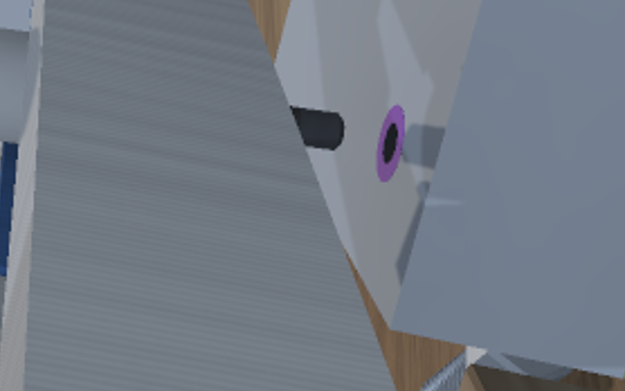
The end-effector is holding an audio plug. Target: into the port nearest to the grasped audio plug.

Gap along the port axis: 4.7 mm
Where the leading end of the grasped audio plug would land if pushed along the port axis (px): (390, 143)
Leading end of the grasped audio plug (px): (340, 132)
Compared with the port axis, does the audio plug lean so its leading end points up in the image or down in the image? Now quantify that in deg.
Up, 4.2°
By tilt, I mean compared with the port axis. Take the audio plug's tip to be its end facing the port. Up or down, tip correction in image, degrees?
Down 4.2°
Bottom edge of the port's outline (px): (386, 164)
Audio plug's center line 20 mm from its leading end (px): (127, 102)
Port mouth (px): (390, 143)
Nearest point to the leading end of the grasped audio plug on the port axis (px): (341, 132)
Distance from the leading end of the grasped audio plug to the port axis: 0.1 mm
